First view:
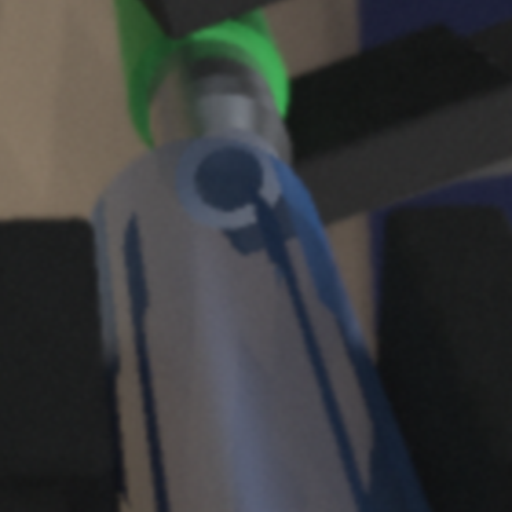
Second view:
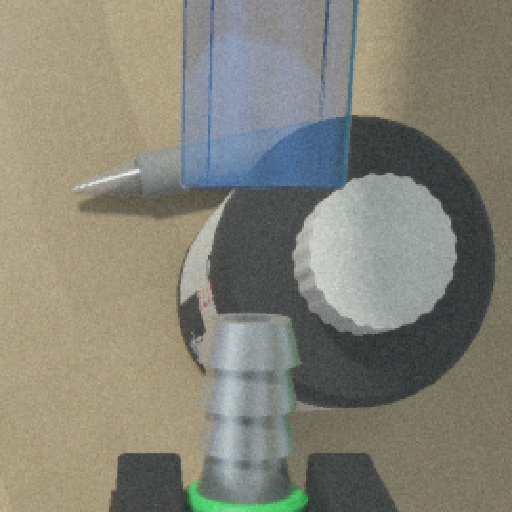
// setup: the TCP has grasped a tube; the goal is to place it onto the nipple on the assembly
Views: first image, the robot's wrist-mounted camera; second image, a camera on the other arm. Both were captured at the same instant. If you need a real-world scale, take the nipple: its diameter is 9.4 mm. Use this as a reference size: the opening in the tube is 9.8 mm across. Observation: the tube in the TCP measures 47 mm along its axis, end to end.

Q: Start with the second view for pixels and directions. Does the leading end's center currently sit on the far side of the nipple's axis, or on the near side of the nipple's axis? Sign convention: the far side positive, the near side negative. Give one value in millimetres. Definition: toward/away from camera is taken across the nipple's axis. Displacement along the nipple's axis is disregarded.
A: 2.7
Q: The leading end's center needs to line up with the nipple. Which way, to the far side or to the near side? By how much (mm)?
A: near side, 2.7 mm
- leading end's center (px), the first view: [201, 245]
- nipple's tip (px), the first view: [229, 179]
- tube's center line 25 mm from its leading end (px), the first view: [247, 447]
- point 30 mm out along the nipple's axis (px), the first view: [283, 392]
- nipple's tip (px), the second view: [250, 318]
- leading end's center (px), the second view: [262, 188]
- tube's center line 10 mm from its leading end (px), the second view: [267, 64]
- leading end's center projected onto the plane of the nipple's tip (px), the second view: [257, 314]
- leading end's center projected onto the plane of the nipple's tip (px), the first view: [188, 179]
